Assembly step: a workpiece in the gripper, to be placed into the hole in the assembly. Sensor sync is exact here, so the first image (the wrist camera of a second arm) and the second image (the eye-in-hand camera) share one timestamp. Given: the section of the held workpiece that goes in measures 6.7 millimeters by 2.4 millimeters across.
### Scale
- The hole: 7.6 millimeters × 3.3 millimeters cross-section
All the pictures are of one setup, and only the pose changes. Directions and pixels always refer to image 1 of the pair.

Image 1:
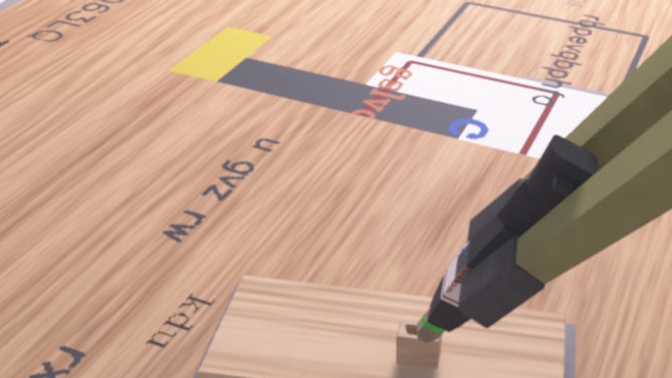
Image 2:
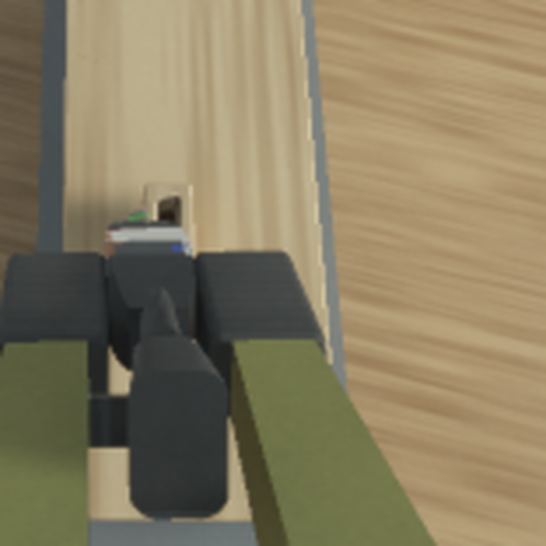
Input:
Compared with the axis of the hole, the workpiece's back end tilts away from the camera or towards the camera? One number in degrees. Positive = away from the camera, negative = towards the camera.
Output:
-5
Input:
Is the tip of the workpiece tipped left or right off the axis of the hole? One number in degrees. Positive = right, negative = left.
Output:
-26
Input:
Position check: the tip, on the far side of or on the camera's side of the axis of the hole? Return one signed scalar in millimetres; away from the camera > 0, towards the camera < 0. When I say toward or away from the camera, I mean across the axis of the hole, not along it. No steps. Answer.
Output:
-5

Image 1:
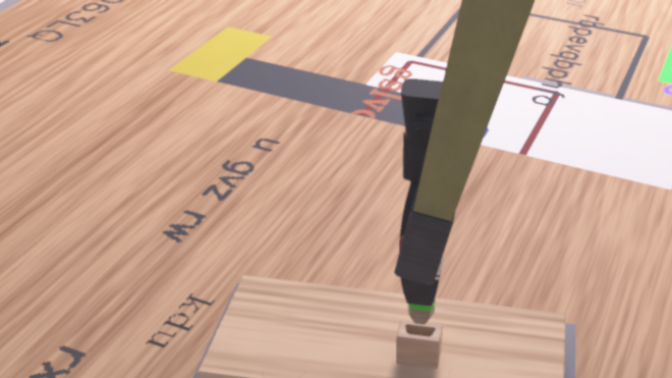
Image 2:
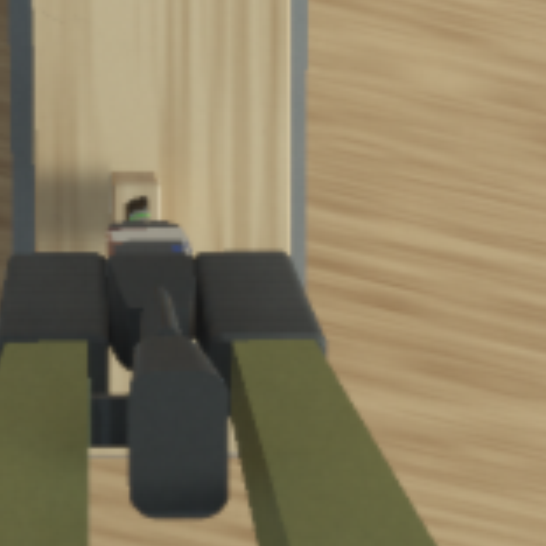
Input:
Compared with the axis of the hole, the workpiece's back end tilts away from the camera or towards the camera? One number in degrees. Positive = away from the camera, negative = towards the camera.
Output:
0
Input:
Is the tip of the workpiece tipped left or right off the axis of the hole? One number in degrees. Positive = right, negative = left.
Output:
0
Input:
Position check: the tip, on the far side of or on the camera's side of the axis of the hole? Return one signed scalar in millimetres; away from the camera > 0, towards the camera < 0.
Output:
0

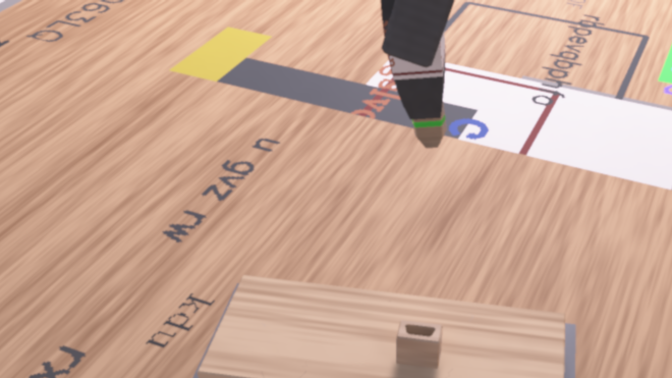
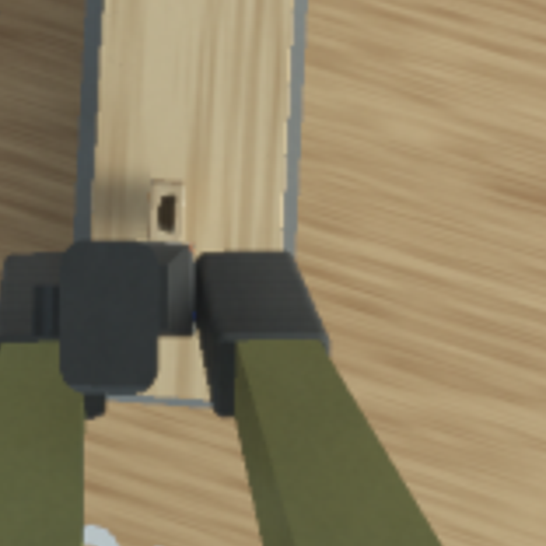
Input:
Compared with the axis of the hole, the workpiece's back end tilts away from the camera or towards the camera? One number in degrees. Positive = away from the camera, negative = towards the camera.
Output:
-5
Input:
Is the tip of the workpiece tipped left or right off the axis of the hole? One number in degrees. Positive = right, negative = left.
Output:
9
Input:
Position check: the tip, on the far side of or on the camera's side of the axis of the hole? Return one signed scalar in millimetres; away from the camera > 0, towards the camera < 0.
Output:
-1
